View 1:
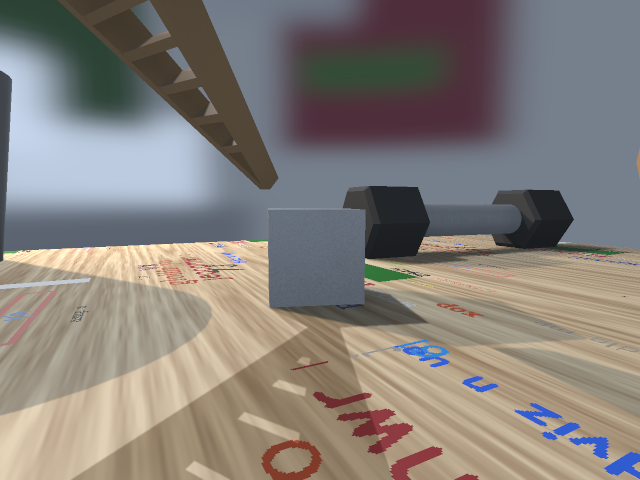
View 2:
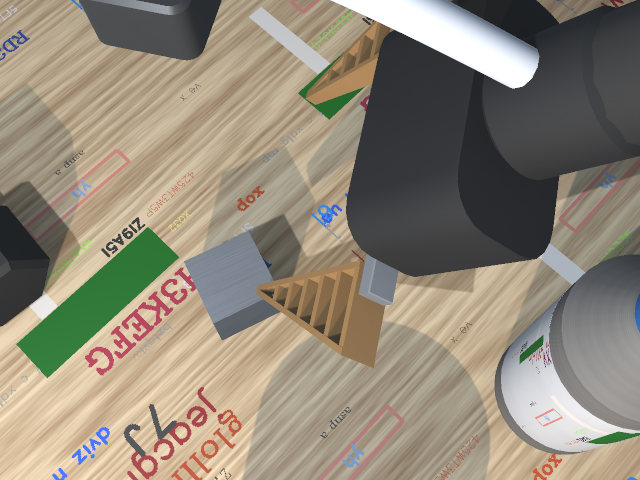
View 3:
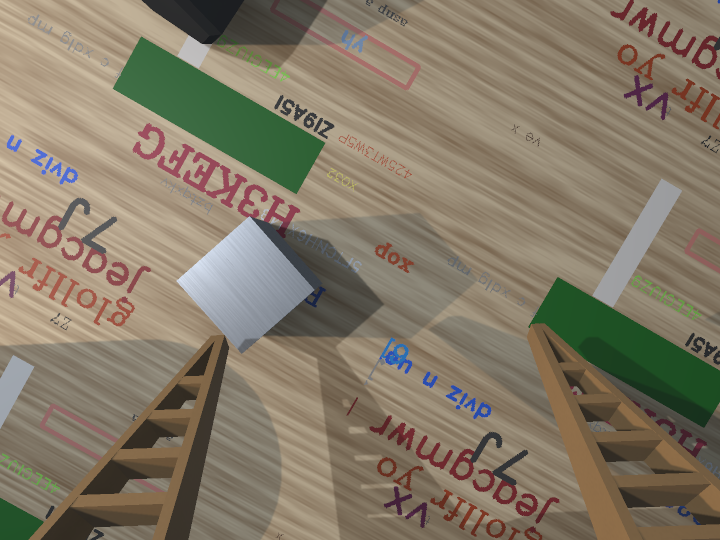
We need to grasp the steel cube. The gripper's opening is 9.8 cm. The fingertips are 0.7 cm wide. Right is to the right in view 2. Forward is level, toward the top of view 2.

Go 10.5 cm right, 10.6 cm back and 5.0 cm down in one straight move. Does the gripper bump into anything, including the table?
Yes.
